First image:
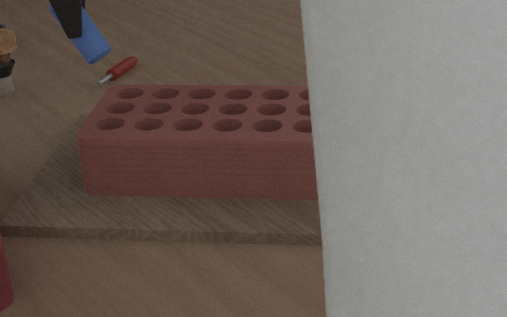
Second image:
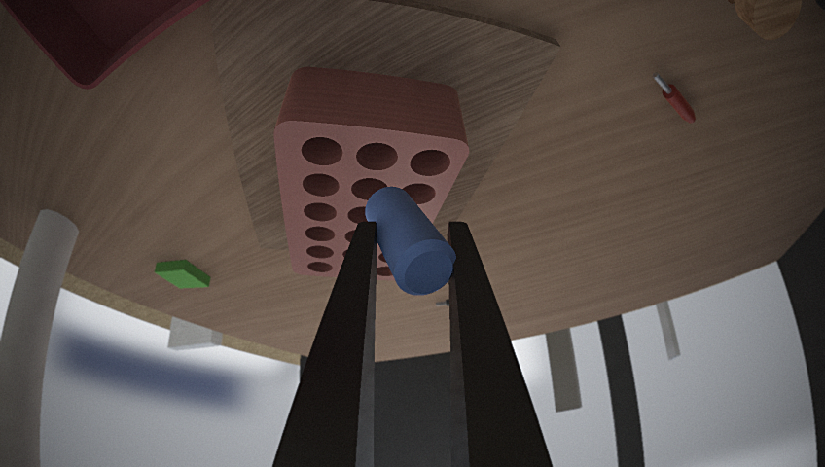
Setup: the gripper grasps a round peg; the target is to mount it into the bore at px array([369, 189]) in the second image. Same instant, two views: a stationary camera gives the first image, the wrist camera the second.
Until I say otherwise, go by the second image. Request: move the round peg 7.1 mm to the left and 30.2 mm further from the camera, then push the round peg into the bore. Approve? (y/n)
No. Tilt the round peg's rear end 13 degrees to the left and 33 degrees further from the camera, pivoting on its leading end. Then make that move, and guide it straight in.
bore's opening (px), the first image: (157, 108)
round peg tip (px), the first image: (101, 58)
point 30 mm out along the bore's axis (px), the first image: (152, 60)
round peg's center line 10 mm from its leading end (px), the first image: (91, 43)
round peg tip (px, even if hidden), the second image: (387, 207)
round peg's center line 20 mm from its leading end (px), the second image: (404, 234)
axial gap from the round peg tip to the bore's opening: 30.0 mm
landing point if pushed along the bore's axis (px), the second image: (387, 143)
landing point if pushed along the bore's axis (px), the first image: (107, 105)
